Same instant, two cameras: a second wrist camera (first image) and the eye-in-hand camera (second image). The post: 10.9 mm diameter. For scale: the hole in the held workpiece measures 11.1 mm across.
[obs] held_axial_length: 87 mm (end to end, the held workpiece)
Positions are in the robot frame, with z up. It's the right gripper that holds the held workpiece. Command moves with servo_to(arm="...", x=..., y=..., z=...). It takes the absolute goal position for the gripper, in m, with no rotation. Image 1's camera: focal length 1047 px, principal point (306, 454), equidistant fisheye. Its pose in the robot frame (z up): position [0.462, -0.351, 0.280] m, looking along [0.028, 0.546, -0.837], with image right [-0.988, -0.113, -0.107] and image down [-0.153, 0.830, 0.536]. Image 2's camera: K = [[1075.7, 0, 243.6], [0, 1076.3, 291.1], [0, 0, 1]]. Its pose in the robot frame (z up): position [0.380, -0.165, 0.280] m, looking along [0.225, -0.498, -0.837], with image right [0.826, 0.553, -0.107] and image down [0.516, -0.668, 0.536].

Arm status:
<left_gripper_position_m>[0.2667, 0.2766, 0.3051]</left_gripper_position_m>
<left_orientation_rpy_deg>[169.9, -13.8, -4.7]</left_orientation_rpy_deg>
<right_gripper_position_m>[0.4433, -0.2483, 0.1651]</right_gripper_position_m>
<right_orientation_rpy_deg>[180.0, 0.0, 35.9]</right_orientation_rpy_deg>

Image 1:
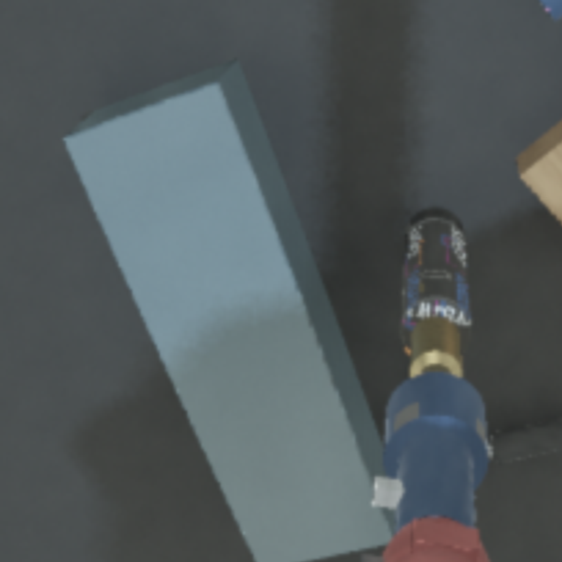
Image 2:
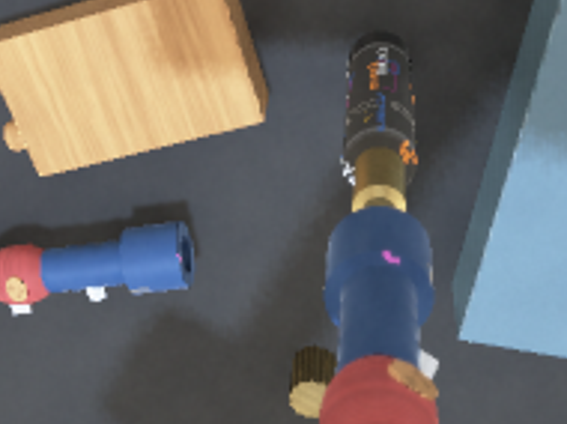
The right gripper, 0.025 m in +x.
servo_to(arm="right", x=0.4683, y=-0.2483, z=0.1651)
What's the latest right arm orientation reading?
[180.0, 0.0, 35.9]
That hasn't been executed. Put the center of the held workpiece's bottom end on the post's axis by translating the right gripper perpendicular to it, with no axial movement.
servo_to(arm="right", x=0.4433, y=-0.2483, z=0.1651)
